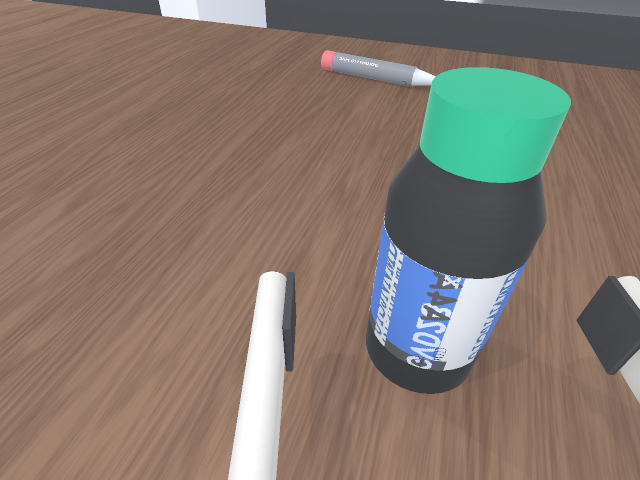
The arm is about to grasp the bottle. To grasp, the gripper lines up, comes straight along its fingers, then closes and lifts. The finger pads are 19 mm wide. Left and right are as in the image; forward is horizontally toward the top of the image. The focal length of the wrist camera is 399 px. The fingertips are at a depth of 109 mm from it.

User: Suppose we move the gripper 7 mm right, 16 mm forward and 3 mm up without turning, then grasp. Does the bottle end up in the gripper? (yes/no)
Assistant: yes
